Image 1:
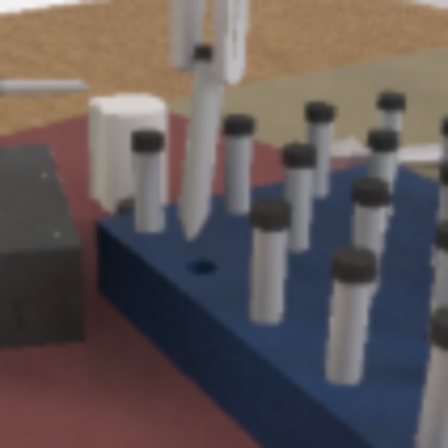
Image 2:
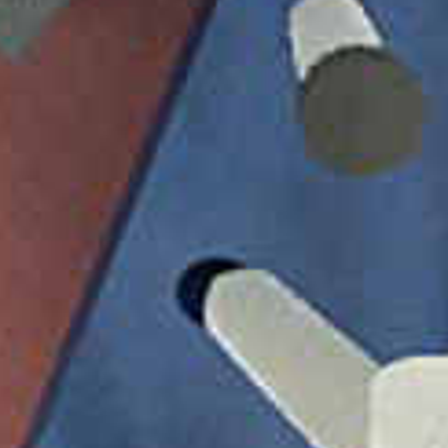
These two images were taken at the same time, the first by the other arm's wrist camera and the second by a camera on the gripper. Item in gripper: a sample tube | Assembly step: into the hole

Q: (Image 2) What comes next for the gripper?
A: Swing the sample tube's rear end 17.3° left and 5.7° away from the camera, pivoting on its tip. Shift the sample tube 1 mm left and 5 mm away from the camera. Then slide it straight in.
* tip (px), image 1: (190,238)
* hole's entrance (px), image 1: (201,267)
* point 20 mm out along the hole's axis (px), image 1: (202,205)
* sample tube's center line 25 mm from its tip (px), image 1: (200,155)
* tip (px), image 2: (222,284)
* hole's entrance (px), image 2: (217,293)
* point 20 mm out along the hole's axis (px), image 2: (218,375)
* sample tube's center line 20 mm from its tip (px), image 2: (287,349)
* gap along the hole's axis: 8 mm
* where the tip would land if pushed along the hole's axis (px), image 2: (221,256)
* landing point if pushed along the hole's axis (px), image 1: (190,262)
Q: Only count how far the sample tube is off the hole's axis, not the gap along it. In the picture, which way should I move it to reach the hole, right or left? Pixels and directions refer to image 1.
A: right
